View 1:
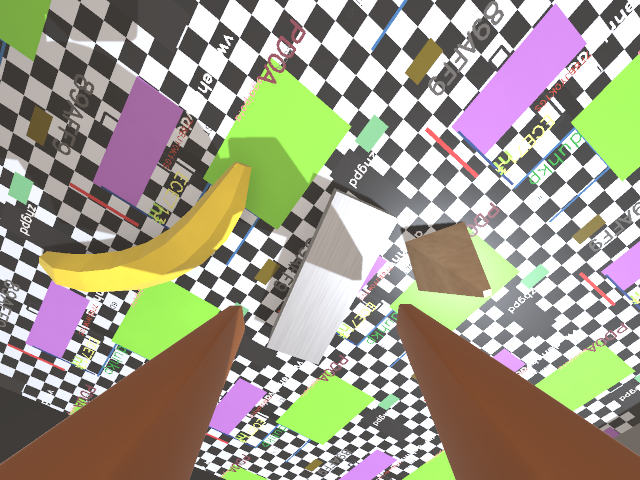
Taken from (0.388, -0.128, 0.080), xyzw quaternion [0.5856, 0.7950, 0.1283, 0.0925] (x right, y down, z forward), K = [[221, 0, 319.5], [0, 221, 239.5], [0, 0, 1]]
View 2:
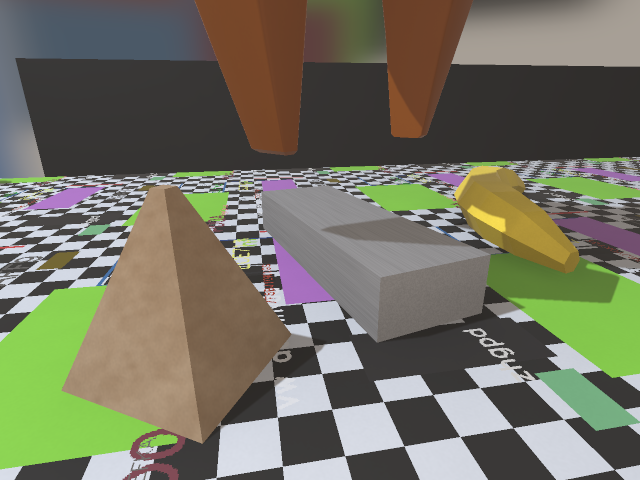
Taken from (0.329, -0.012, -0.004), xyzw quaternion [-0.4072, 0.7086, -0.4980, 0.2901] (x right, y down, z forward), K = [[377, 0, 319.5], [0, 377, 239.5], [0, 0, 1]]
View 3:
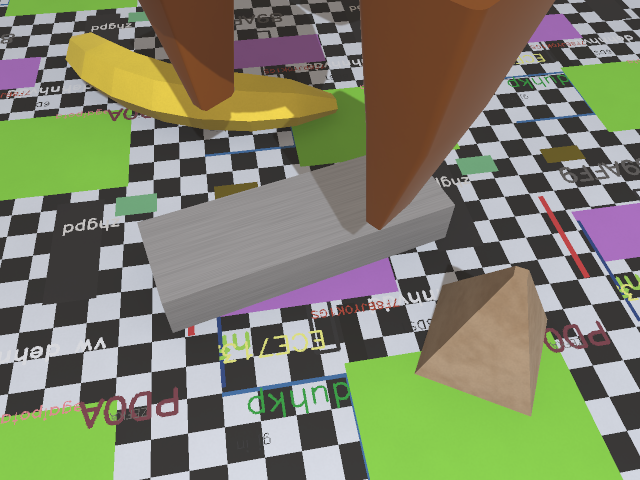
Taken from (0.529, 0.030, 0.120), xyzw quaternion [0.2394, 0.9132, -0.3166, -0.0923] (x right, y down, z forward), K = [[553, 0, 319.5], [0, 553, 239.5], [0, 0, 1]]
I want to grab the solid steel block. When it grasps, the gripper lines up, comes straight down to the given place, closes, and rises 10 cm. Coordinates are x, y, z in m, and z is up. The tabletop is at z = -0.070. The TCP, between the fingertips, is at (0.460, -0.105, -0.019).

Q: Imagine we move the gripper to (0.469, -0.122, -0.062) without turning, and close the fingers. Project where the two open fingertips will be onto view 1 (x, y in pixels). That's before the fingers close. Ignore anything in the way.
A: (236, 282) and (350, 281)

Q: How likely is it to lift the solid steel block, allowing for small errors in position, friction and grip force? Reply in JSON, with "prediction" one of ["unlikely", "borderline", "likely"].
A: {"prediction": "unlikely"}

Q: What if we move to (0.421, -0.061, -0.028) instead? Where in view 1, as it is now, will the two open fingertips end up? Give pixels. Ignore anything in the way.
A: (342, 268) and (494, 266)

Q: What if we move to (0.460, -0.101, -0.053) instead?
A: (265, 286) and (386, 285)

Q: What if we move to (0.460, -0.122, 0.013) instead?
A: (173, 358) and (383, 356)

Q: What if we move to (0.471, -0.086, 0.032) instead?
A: (242, 455) and (486, 453)
